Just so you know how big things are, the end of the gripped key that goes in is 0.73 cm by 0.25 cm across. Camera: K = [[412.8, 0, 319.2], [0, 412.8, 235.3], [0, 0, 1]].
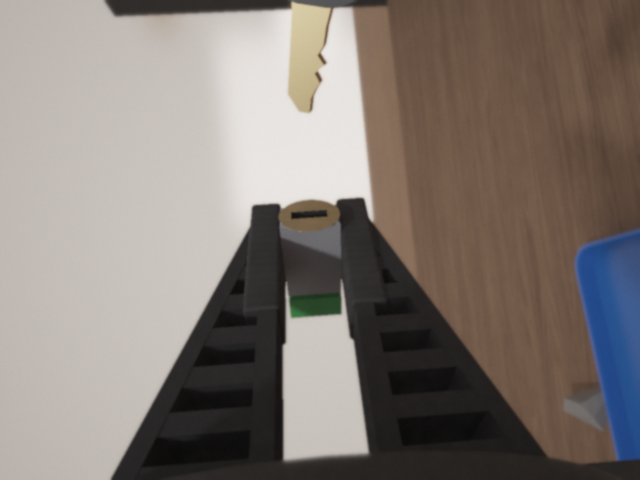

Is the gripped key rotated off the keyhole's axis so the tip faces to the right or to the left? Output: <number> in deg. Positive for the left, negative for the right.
8
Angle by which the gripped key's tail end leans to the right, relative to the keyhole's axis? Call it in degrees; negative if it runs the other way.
8
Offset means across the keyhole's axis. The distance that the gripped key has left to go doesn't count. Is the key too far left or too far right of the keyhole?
right
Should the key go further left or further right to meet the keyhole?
left
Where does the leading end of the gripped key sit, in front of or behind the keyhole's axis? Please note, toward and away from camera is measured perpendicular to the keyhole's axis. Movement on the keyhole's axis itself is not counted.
Behind
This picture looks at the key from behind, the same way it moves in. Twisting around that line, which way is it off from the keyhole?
Clockwise.
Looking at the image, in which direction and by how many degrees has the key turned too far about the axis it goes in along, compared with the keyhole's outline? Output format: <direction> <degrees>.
clockwise 20
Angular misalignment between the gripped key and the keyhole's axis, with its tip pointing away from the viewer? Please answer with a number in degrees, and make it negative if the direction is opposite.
1
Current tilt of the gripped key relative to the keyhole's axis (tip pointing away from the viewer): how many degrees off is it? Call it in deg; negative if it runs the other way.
1
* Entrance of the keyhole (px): (309, 214)
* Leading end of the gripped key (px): (305, 110)
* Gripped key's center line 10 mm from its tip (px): (310, 58)
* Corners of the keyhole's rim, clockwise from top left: (291, 212), (326, 209), (327, 216), (291, 219)
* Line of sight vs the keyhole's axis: 58 degrees
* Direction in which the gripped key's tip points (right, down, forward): [-0.10, 0.81, 0.58]
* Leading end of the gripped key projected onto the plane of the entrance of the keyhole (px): (311, 201)
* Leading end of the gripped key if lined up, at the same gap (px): (302, 120)
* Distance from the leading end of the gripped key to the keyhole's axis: 5.8 mm
